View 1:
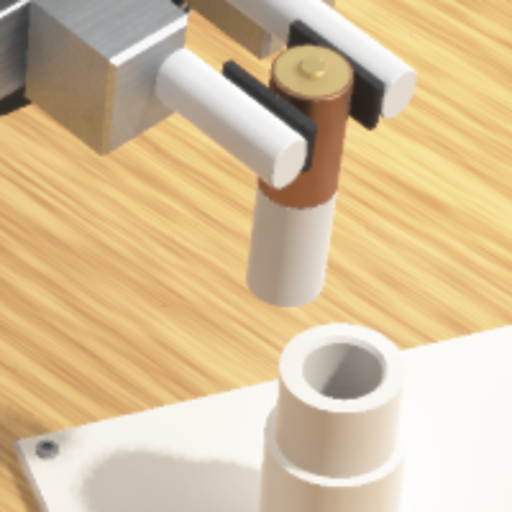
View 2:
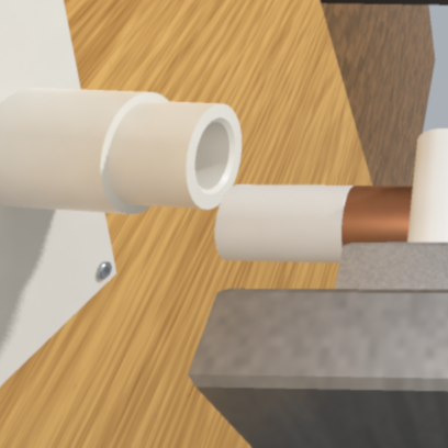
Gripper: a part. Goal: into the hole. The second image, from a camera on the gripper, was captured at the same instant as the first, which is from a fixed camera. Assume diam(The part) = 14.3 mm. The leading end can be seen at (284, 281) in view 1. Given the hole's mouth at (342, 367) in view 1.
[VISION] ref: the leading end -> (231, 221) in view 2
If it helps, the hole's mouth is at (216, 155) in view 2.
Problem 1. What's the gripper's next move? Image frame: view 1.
Tilt the part's back end 3° left, pivoting on its leading end. Move the part 12 mm right and 11 mm toward the camera. Then push it straight in.
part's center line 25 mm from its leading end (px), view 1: (297, 179)
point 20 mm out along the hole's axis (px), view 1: (350, 287)
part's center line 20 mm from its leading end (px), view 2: (329, 223)
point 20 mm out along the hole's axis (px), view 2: (302, 159)
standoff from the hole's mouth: 10 mm
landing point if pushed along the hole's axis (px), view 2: (182, 218)
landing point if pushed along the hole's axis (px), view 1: (281, 322)
